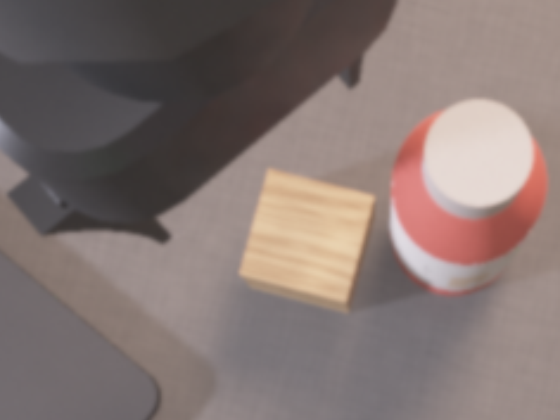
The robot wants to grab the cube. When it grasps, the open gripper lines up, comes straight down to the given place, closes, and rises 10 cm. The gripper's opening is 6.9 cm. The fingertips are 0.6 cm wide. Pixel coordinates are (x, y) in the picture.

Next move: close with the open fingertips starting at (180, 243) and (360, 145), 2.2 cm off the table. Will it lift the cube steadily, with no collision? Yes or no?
No
